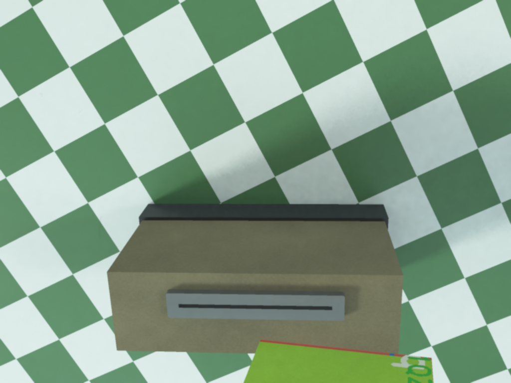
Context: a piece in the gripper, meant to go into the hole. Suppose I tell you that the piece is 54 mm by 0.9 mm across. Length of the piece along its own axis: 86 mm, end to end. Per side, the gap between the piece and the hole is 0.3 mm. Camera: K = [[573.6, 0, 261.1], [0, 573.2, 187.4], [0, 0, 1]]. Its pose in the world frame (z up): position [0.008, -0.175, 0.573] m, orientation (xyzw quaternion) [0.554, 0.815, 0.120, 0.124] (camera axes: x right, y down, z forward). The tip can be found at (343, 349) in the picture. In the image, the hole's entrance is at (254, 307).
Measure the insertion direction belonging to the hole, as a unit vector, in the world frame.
[0.00, 0.00, -1.00]
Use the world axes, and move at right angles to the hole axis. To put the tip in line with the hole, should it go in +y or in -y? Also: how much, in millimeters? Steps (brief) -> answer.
Move right ≈ -29.9 mm, along [-0.36, 0.93, 0.00]
Move away from the camera ≈ -1.9 mm, along [0.93, 0.36, 0.00]
y: -29.9 × 0.93 + -1.9 × 0.36 = -28.5 mm
Answer: -y, 28.5 mm
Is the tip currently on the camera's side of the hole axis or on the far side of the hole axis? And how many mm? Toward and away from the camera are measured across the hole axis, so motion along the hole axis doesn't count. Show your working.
Tip at (343, 349), hole at (254, 307)
Gap along the axis ≈ 20.3 mm
Pushed straight in, it lands at (339, 314)
Its miss has a component of 4.6 px away from the camera
Scale that way ≈ 2.47 px/mm
Offset = 4.6 / 2.47 = 1.9 mm
Answer: far side, 1.9 mm
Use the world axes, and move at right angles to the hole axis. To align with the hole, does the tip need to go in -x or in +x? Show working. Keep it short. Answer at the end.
Move right ≈ -29.9 mm, along [-0.36, 0.93, 0.00]
Move away from the camera ≈ -1.9 mm, along [0.93, 0.36, 0.00]
x: -29.9 × -0.36 + -1.9 × 0.93 = 9.0 mm
Answer: +x
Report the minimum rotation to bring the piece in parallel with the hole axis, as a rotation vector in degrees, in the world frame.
[-8, -4, 0]
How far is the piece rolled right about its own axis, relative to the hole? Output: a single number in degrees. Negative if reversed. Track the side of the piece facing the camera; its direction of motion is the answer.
-1
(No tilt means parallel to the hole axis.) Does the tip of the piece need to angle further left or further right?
Further left
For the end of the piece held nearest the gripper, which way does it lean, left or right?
left
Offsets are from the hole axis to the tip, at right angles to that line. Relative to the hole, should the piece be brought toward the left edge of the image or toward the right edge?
It should be brought toward the left edge.
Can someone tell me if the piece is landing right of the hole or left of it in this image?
It's landing right of it.
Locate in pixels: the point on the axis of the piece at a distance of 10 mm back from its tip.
(340, 368)
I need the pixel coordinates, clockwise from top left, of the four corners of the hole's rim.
(180, 304), (330, 306), (329, 310), (180, 307)
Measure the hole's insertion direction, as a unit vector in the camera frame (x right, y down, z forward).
[0.07, -0.33, 0.94]
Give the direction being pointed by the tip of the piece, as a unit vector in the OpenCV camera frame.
[0.23, -0.33, 0.92]
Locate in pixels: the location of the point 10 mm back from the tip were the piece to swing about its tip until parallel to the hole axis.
(345, 368)
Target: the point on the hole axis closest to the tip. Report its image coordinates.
(249, 340)
